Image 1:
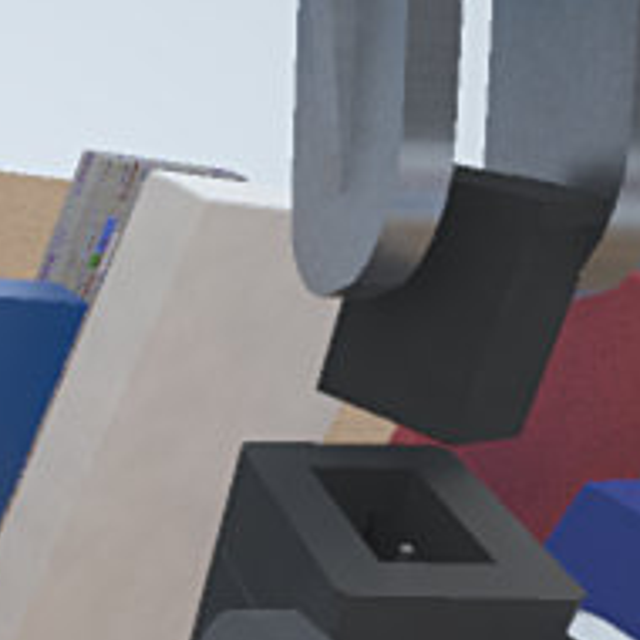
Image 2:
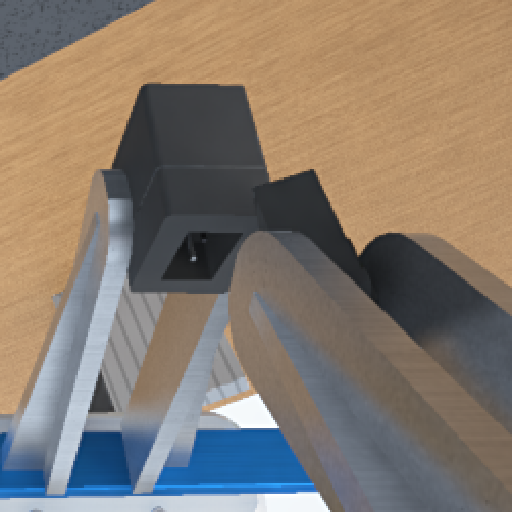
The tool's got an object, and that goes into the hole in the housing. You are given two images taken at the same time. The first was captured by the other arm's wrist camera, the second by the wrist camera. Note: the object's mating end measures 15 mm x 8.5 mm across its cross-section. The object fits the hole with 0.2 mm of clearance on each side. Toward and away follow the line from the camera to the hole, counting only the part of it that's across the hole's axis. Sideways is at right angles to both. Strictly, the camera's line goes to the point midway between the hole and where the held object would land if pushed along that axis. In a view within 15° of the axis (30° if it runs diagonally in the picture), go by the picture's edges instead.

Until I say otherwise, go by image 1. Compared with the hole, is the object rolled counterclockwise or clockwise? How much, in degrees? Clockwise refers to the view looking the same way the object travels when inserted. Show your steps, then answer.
Across its leading end, its midline runs from [347, 388] to [486, 443]
Matched to the hole, that would run from [378, 388] to [453, 444]
So it's rolled about 25° counterclockwise
Answer: counterclockwise, 25 degrees
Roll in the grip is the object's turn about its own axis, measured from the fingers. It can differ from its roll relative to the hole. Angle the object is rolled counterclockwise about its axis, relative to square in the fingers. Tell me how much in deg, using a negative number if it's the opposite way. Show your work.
Across its leading end, its midline runs from [347, 388] to [486, 443]
Square in the fingers, that would run from [378, 388] to [452, 444]
So it's rolled about 25° counterclockwise
Answer: 25
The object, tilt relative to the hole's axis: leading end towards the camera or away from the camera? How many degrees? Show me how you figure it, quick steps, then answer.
If it were straight, the object would be seen about 68° from end-on
It's seen about 75° from end-on
Its tail end leans 75 - 68 = 7° away from the camera, so its leading end points towards the camera
Answer: towards, 7 degrees
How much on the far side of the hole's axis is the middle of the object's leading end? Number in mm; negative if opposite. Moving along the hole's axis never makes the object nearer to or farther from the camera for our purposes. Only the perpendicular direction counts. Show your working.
Image 1: leading end at [413, 414], hole at [397, 512]
Image 2: leading end at [285, 207], hole at [200, 257]
Let g be the gap along the axis, d the offset away from image 1's camera, and s the offset to the right in image 1
s ≈ -1.3 mm
In image 1 it looks 8.6 mm out along the axis: 0.9 g + 0.43 d = 8.6
In image 2 it looks 13.3 mm across the axis (right is positive): 0.79 d + 0.61 s = 13.3
Solving: g = 1.0 mm, d = 17.8 mm
Answer: 17.8
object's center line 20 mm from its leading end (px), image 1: [491, 180]
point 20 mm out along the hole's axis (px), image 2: [223, 368]
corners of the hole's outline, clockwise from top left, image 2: [187, 231], [243, 232], [211, 280], [160, 280]
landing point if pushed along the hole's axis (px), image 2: [284, 202]
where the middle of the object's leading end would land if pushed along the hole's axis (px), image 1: [409, 425]
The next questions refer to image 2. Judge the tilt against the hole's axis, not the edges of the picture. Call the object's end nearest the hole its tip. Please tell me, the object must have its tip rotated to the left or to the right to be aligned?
To the right.
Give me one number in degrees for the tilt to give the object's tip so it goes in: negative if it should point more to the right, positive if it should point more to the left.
-5°
